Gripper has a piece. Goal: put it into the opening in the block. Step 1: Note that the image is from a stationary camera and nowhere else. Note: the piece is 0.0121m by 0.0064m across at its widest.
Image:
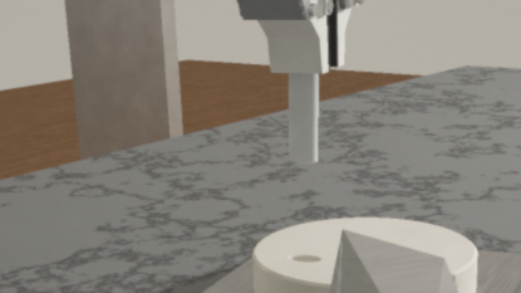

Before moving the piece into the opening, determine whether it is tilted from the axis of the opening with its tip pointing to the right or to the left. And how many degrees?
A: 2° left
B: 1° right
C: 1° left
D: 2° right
A
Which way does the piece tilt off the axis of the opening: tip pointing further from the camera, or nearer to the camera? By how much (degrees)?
nearer, 3°
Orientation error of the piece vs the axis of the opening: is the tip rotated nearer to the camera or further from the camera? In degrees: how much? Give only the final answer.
nearer, 3°
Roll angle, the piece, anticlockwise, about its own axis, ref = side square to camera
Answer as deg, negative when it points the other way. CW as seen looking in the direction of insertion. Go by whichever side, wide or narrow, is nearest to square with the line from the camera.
-23
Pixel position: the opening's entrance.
[304, 258]
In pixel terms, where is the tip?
[302, 162]
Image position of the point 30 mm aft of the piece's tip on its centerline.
[303, 85]
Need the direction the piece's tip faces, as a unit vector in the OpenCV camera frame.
[0.00, 0.96, 0.27]
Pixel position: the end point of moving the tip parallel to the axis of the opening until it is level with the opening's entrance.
[305, 259]
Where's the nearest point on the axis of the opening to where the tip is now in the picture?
[302, 161]
